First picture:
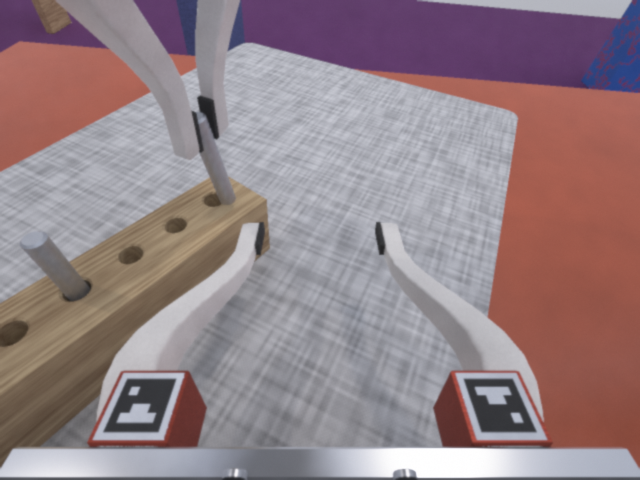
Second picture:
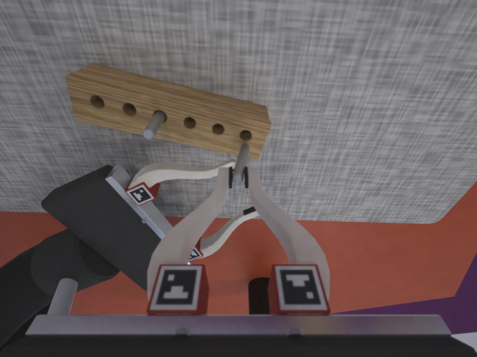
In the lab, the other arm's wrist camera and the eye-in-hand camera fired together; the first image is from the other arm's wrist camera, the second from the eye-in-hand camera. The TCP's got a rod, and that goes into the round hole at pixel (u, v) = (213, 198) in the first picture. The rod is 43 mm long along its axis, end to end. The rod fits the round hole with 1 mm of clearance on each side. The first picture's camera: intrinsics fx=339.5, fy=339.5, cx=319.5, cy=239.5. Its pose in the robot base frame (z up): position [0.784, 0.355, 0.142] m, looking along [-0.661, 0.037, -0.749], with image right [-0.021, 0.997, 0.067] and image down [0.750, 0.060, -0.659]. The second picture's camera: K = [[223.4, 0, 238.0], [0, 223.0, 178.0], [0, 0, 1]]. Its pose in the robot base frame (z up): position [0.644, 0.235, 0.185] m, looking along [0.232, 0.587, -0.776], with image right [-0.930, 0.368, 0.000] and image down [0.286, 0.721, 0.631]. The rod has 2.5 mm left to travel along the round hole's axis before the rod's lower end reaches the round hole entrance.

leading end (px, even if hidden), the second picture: (245, 147)
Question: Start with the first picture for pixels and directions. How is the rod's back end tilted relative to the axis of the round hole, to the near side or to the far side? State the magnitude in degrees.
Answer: near side, 4°
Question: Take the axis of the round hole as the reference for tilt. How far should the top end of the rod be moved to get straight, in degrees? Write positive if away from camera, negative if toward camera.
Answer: +4°
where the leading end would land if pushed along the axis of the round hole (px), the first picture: (229, 204)
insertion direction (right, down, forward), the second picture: [0.00, -0.63, 0.78]
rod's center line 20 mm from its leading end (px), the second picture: (241, 160)
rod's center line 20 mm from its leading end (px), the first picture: (214, 166)
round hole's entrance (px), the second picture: (245, 136)
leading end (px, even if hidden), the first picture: (228, 200)
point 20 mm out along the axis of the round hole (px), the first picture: (205, 162)
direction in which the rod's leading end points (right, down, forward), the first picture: [0.05, 0.57, 0.82]
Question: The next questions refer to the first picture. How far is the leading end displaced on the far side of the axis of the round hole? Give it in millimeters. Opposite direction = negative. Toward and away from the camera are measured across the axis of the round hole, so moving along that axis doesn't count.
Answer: -5.3
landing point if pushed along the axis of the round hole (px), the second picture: (245, 145)
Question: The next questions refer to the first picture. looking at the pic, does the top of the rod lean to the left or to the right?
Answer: left
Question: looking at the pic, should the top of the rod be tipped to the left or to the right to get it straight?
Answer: right
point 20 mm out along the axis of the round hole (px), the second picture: (246, 150)
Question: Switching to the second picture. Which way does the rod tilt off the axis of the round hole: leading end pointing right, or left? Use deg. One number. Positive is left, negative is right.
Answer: -8
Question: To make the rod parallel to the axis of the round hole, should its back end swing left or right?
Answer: right
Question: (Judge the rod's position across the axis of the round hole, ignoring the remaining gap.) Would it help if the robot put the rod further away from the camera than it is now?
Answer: No
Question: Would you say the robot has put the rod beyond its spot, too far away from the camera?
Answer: Yes
